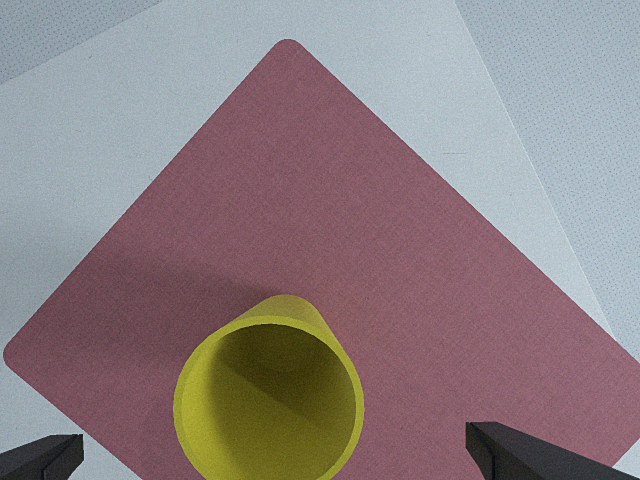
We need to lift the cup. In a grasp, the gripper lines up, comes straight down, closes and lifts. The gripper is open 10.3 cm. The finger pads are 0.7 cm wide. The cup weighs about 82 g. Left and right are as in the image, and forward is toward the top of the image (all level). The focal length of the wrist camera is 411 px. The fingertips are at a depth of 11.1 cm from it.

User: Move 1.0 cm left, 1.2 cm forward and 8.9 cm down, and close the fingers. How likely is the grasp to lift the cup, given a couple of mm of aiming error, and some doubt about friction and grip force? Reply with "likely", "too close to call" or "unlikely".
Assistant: unlikely

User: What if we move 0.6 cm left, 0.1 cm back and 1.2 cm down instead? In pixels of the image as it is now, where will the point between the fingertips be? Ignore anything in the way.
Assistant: (259, 420)

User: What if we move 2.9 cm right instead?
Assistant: (383, 439)

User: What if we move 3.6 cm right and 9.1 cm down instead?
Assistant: (364, 340)

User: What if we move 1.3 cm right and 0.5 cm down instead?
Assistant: (324, 431)

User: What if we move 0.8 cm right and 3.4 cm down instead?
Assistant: (307, 388)

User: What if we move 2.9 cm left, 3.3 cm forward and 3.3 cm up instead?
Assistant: (107, 364)

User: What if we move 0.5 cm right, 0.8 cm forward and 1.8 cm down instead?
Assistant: (298, 385)
